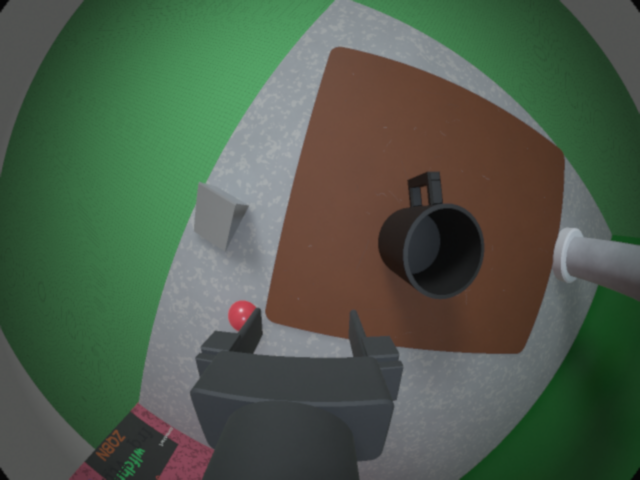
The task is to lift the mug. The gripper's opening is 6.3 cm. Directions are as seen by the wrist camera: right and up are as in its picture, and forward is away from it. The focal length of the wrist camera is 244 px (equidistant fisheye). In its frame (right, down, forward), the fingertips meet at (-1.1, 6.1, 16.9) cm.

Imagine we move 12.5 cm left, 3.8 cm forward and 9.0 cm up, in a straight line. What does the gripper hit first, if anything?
Nothing

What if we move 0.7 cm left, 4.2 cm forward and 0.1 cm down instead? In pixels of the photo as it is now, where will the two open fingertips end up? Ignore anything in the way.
(265, 307) and (336, 309)

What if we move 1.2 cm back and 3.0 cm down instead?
(261, 364) and (349, 367)

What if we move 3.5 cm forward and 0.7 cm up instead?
(271, 301) and (344, 303)

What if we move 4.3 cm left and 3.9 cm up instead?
(206, 268) and (288, 271)
